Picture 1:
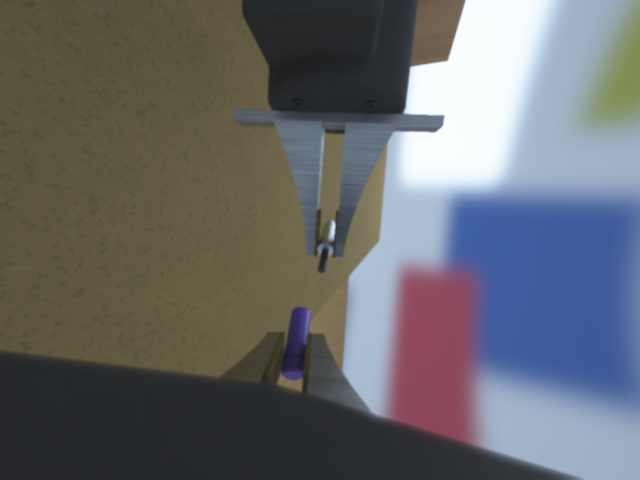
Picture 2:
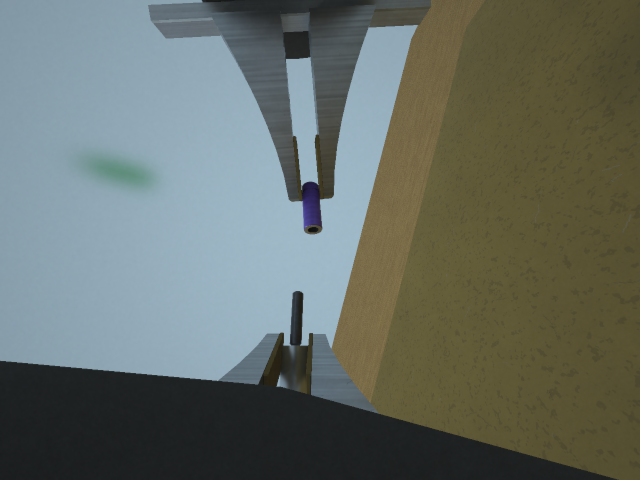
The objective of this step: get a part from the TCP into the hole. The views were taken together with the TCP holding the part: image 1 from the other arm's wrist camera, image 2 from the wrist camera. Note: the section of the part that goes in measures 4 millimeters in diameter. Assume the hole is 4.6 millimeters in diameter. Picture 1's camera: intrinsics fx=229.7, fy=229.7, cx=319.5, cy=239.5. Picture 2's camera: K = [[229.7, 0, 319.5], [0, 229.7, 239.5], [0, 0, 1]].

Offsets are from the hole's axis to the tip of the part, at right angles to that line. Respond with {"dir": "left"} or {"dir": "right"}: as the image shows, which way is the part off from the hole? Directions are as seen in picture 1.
{"dir": "right"}

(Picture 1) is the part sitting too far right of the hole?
yes

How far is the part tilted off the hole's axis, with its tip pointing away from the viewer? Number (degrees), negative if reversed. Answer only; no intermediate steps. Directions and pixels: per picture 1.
-3

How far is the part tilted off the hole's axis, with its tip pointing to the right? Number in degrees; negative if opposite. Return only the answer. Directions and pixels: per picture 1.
-5

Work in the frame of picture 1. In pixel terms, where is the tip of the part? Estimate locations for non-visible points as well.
x=321, y=270

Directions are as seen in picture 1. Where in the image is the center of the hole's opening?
x=301, y=312

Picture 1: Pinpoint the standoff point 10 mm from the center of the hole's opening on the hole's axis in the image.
x=303, y=293

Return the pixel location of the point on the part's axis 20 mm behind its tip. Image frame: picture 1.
x=325, y=247

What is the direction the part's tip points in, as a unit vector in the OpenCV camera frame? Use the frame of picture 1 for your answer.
[-0.13, 0.54, -0.83]

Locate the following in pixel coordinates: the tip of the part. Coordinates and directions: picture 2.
x=298, y=291

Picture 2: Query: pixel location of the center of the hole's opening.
x=313, y=229

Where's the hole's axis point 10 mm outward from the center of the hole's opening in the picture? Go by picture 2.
x=314, y=251

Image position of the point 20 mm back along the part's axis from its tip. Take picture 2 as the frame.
x=295, y=352

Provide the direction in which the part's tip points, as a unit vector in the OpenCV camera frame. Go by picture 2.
[0.01, -0.90, 0.43]

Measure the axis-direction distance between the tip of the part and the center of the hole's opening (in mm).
26 mm

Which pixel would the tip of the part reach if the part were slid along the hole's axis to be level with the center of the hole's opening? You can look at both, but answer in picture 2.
x=296, y=232

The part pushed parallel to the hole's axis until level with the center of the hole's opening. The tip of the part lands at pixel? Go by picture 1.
x=318, y=315
